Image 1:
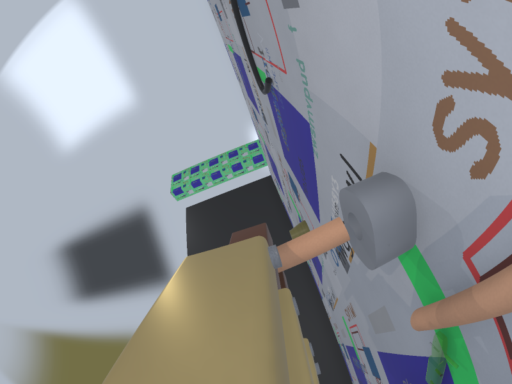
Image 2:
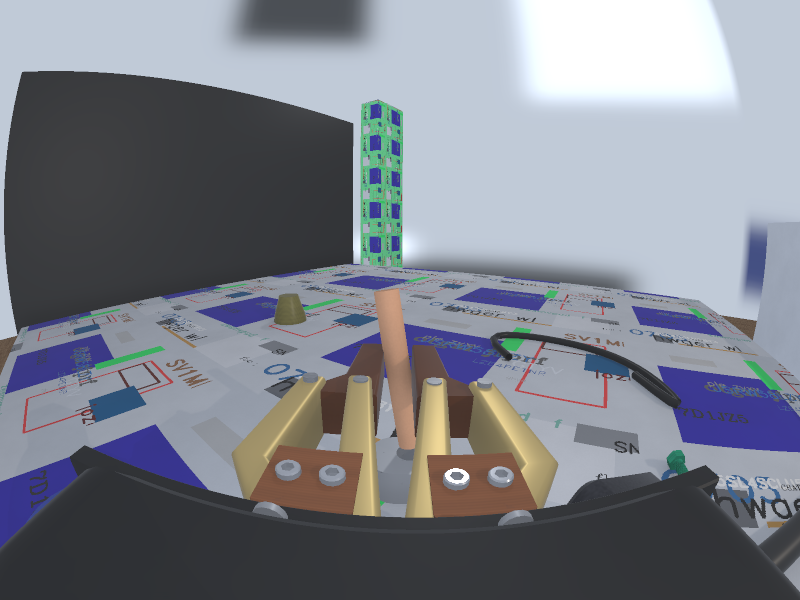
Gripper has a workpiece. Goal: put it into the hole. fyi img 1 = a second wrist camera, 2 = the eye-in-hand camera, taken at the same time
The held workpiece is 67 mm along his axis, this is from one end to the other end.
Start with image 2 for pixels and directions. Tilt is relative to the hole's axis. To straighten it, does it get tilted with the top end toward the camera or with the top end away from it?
Top toward
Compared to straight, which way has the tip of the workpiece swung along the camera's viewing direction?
Toward the camera
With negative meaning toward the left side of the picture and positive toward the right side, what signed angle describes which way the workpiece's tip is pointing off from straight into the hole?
+9°
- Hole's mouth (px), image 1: (355, 226)
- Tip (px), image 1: (344, 228)
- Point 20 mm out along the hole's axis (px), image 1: (306, 247)
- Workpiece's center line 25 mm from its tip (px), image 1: (285, 256)
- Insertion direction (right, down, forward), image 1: [0.93, -0.36, -0.05]
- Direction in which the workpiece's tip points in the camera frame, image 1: [0.87, -0.45, -0.20]
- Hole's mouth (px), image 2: (409, 452)
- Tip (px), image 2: (410, 443)
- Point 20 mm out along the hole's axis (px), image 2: (410, 414)
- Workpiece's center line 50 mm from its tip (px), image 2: (392, 332)
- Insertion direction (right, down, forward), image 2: [0.00, 0.98, 0.22]
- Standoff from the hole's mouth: 3.8 mm
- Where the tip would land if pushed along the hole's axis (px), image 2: (409, 450)
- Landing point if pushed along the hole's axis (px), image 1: (353, 224)
